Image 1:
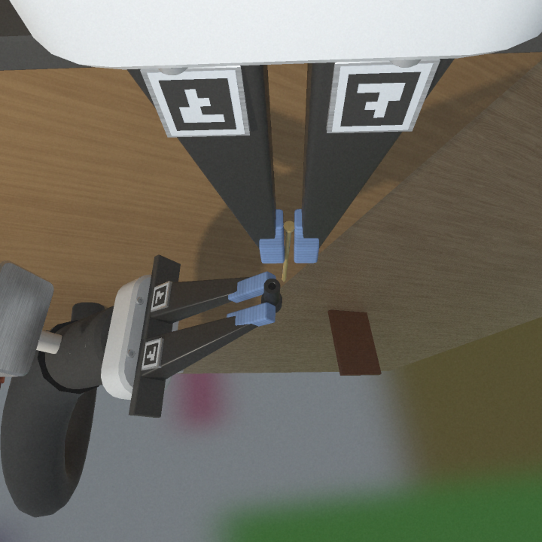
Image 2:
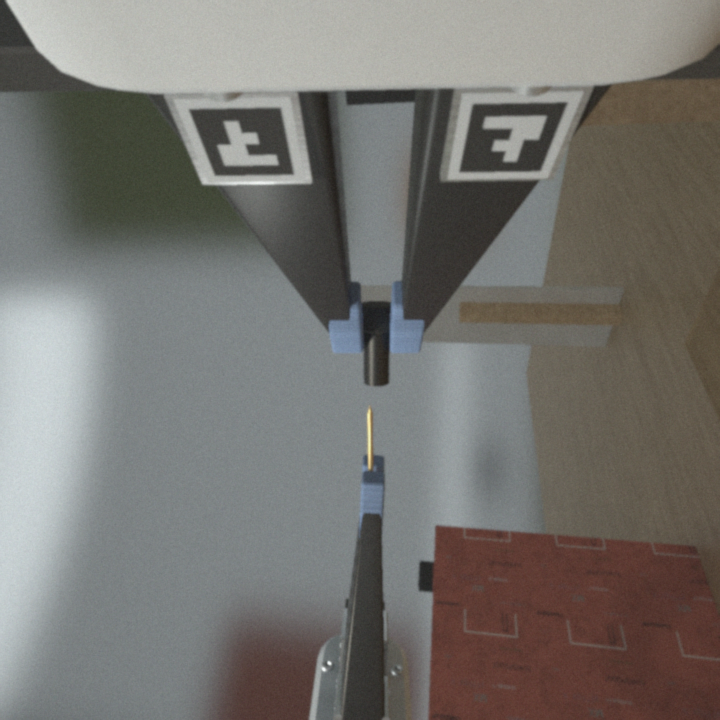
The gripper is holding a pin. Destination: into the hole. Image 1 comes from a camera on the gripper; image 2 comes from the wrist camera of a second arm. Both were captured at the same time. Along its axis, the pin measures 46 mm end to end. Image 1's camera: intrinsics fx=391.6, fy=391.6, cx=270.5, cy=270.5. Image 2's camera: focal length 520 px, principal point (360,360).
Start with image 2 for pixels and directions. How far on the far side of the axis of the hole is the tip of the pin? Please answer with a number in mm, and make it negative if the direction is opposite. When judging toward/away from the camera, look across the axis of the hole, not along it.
5

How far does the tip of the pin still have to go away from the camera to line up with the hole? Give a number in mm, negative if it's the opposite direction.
-5

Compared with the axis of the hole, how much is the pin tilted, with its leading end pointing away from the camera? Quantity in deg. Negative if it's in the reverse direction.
-0.3

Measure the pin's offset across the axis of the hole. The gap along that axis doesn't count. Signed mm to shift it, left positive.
-2 mm
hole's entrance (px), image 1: (272,285)
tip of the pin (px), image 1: (283,281)
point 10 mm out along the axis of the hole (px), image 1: (272,276)
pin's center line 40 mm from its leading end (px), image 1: (288,234)
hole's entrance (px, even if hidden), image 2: (376,382)
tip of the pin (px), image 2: (369,405)
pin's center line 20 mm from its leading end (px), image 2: (370,461)
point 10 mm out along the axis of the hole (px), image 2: (376,412)
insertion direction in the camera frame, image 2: [-0.01, -0.95, -0.30]
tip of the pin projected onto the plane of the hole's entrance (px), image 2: (369,376)
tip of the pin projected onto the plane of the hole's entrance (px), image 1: (283,290)

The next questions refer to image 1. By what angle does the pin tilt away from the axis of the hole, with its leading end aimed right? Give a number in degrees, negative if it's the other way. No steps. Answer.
-0.3
